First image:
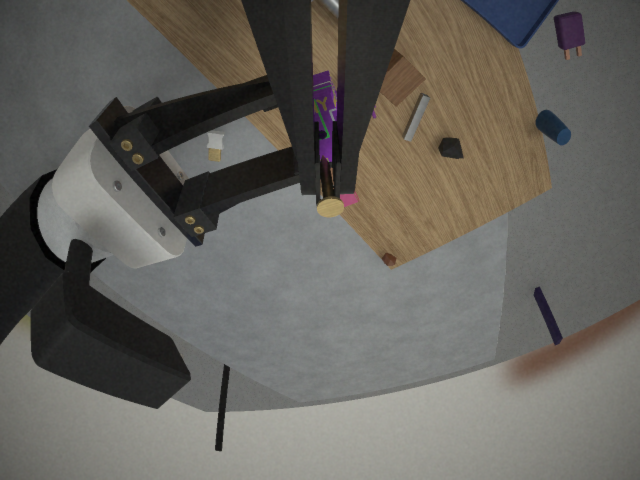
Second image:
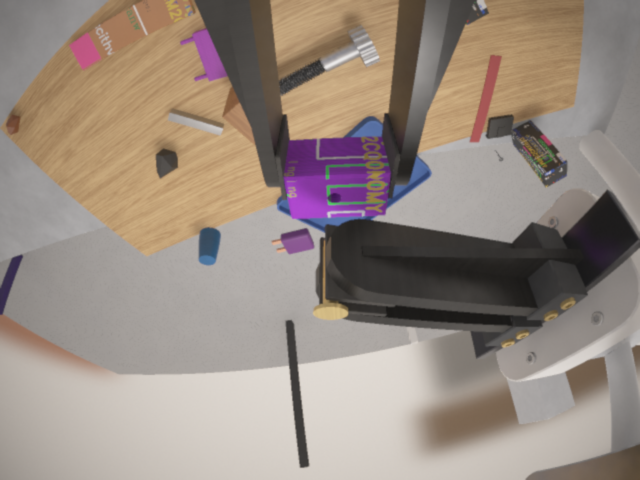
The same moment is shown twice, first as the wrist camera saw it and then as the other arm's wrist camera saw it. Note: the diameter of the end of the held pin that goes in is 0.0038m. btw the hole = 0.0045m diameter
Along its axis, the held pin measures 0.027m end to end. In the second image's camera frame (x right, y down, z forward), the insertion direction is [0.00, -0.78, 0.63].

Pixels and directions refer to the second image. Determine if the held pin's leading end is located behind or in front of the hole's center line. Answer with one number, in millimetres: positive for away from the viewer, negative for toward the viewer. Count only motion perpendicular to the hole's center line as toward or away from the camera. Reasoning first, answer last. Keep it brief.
The second image: tip at (330, 226), hole at (334, 198)
The first image: tip at (323, 155), hole at (321, 134)
Let g be the gap along the axis, d the offset away from the second image's camera, and s the offset to the right in the second image
s ≈ -1.4 mm
In the second image it looks 8.0 mm out along the axis: 0.7 g + 0.71 d + 0.01 s = 8.0
In the first image it looks 0.1 mm across the axis (right is positive): 0.97 d - 0.24 s = 0.1
Solving: g = 11.7 mm, d = -0.2 mm
=> -0.2
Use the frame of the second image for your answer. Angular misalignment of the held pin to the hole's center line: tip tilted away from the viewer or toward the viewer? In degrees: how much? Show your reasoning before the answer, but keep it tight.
If it were straight, the held pin would be seen about 50° from end-on
It's seen about 52° from end-on
Its rear end leans 52 - 50 = 2° away from the viewer, so its tip points toward the viewer
=> Toward, 2 degrees
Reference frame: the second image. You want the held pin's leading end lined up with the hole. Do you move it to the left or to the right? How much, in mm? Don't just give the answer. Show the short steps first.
Tip at (330, 226), hole at (334, 198)
Gap along the axis ≈ 11.7 mm
Pushed straight in, it lands at (330, 197)
Its miss has a component of 4.4 px to the left
Scale that way ≈ 3.2 px/mm
Offset = 4.4 / 3.2 = 1.4 mm
=> Right, 1.4 mm
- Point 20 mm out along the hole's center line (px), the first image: (323, 166)
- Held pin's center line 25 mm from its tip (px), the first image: (329, 204)
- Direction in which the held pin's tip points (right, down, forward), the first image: [-0.09, -0.78, 0.62]
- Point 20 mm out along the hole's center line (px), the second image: (336, 250)
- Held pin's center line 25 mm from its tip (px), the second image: (330, 307)
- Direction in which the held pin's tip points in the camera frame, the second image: [0.01, -0.80, 0.60]
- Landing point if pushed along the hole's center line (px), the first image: (321, 137)
